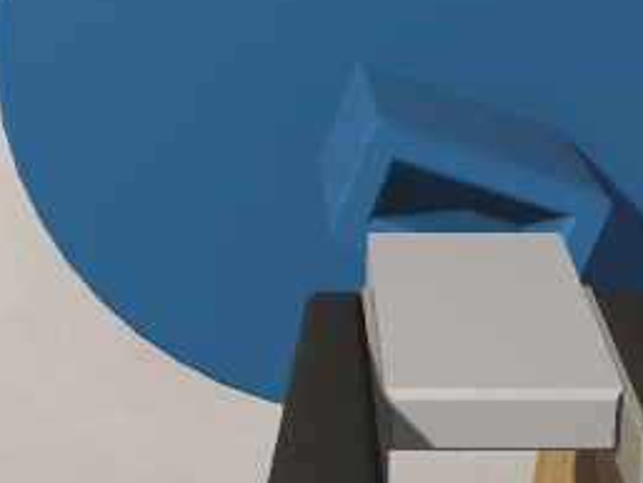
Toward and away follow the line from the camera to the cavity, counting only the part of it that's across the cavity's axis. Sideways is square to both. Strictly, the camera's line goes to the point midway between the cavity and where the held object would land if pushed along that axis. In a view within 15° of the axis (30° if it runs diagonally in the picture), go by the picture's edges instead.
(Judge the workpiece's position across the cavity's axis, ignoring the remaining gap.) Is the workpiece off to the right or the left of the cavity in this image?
The left
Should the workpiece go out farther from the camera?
Yes
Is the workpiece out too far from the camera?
No
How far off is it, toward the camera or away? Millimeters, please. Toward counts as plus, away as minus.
+2 mm
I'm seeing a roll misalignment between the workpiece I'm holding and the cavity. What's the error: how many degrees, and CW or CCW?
20° CCW
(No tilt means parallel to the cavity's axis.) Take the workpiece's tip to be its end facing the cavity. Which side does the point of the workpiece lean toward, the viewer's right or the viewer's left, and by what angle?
The viewer's right, 4°
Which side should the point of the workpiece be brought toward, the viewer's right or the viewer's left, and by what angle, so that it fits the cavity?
The viewer's left, 4°
